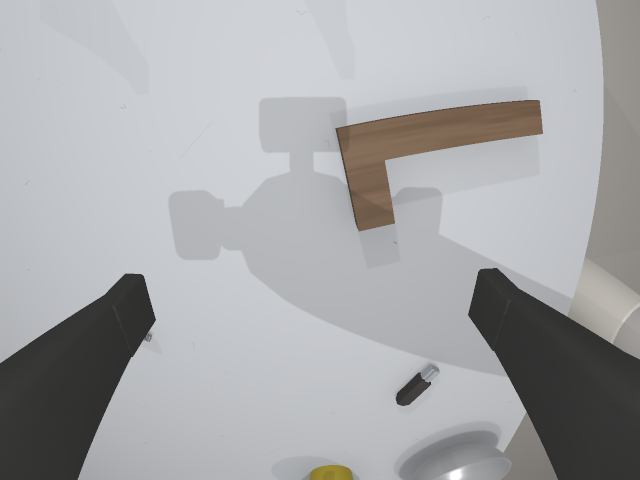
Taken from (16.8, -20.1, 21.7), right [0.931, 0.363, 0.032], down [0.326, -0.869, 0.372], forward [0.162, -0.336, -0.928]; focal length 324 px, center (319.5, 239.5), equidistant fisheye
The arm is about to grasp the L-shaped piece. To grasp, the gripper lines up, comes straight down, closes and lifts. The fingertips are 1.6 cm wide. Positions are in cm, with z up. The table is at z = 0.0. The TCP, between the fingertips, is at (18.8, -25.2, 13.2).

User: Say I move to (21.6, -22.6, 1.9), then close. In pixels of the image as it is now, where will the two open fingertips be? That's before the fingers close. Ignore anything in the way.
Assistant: (280, 182) and (447, 184)

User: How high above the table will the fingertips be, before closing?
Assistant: 1.9 cm

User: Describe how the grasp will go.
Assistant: A finger catches its edge, and pushes it aside.

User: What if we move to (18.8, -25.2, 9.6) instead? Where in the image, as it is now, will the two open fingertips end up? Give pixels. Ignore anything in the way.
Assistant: (185, 254) and (437, 251)

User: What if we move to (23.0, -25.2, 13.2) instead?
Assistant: (265, 338) and (542, 317)

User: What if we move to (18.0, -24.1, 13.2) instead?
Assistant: (133, 264) and (471, 259)

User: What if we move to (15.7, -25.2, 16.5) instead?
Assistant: (21, 317) and (432, 334)

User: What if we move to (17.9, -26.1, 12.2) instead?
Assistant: (137, 294) and (429, 292)

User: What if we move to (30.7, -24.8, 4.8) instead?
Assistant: (405, 278) and (542, 270)

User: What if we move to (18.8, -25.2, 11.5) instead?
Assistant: (167, 276) and (454, 271)

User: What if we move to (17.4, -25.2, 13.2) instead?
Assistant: (116, 284) and (441, 282)
